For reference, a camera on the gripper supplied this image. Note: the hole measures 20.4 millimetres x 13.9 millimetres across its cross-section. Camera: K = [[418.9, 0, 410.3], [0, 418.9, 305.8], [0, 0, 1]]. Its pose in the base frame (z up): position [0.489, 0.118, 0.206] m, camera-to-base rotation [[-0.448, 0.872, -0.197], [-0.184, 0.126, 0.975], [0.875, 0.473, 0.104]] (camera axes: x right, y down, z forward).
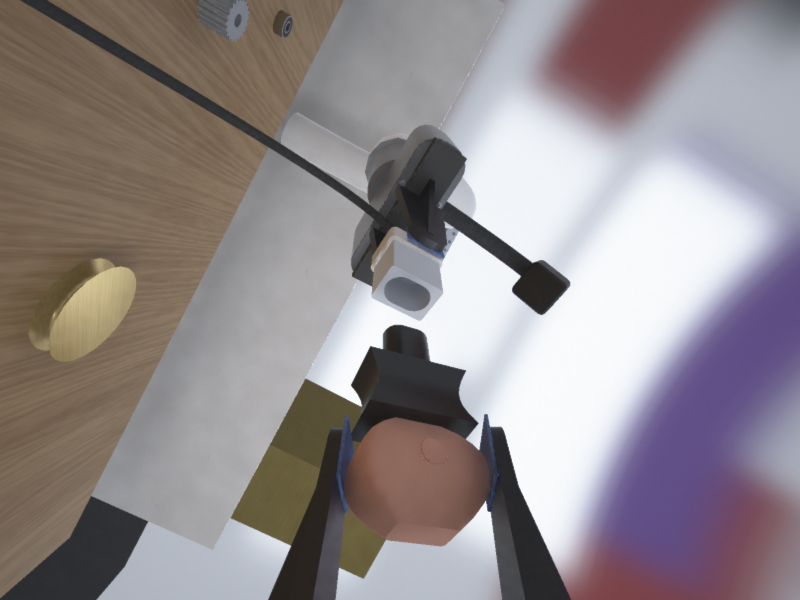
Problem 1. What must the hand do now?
Swing the held part's back end 3 degrees to the left, pivoting on its tip. Roll it 9 degrees clockwise, as seen from its back end. Shift the held part 1.2 mm to the right and 6.8 mm toward the viewer. Then guide it straight in.

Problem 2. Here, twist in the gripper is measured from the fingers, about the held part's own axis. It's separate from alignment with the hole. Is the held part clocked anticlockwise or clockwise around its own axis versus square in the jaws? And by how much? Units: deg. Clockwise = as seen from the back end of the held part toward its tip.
24 degrees clockwise

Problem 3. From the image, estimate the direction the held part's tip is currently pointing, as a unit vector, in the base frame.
[-0.66, 0.70, -0.27]

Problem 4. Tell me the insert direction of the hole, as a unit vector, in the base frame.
[-0.67, 0.71, -0.21]

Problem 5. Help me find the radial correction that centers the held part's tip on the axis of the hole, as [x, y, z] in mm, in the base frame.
[-4.5, -4.8, -2.0]
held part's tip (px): (404,336)
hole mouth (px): (407,294)
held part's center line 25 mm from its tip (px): (409,386)
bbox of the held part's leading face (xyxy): [383, 324, 425, 349]
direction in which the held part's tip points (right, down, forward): [-0.07, -0.62, 0.78]
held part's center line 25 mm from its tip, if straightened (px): (405,384)
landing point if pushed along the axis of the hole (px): (404,307)
